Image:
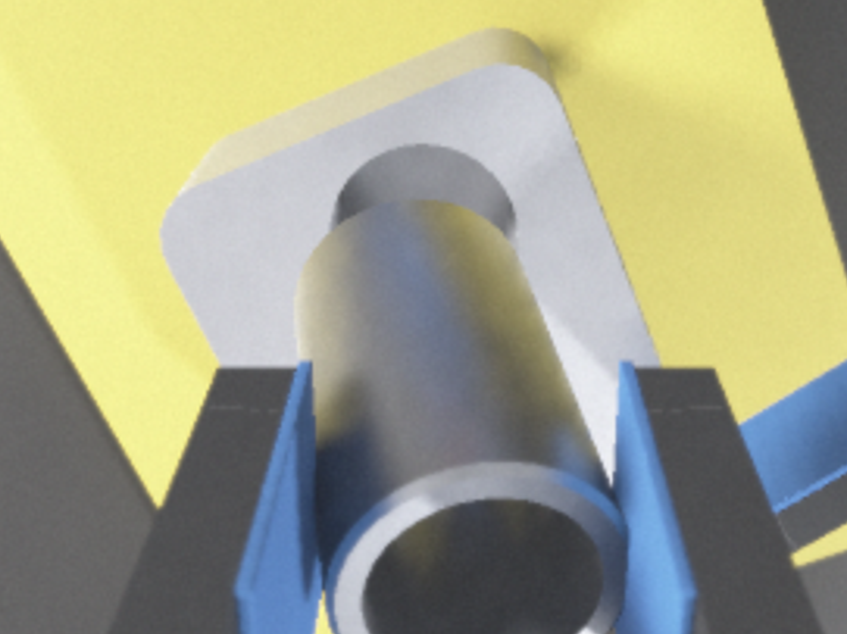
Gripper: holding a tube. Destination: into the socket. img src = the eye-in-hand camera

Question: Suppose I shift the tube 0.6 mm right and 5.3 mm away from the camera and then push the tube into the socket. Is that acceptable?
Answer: No. Tilt the tube's back end 10° left and 9° towards the camera, pivoting on its leading end. Then make that move, and guide it straight in.
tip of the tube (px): (411, 306)
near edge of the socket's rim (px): (433, 144)
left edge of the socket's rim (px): (330, 227)
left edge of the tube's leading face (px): (293, 304)
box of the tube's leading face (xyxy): [294, 199, 526, 403]
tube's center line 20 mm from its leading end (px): (438, 412)
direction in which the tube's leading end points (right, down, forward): [-0.16, -0.56, 0.81]
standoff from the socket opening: 40.6 mm
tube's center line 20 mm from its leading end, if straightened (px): (403, 382)
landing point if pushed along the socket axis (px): (422, 198)
